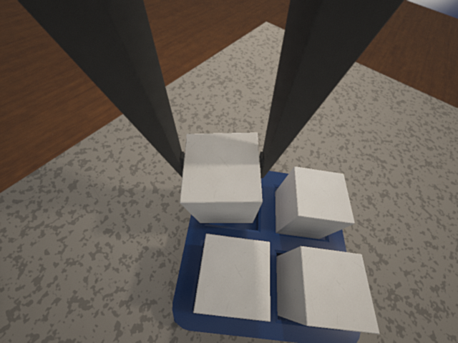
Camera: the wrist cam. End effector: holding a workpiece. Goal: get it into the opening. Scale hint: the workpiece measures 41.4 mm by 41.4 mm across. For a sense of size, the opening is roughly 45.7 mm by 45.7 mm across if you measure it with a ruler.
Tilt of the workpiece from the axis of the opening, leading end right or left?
Right
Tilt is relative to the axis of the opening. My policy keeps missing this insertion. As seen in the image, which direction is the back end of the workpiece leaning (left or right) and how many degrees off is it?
Left, 6 degrees
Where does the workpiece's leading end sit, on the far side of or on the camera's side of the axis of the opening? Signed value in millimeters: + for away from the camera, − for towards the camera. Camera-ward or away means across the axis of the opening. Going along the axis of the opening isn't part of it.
-6.1
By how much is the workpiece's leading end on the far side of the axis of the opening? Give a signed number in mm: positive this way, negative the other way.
-6.1
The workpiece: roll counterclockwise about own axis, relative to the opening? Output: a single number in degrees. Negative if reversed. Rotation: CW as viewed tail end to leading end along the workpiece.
6
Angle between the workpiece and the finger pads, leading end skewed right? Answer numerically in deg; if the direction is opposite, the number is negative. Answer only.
2
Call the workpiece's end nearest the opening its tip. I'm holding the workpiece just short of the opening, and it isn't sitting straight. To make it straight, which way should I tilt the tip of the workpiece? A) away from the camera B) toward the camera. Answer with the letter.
B
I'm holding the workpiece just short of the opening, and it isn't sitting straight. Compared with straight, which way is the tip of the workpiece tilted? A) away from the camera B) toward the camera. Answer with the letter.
A
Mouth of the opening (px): (234,202)
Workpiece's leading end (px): (226,197)
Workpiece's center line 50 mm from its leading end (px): (222,174)
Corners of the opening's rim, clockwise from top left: (213,177), (259,184), (258,230), (206,223)
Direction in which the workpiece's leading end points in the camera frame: [0.03, 0.40, 0.92]
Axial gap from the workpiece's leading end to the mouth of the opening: 18.3 mm
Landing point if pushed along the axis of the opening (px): (224,205)
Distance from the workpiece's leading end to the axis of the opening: 10.2 mm
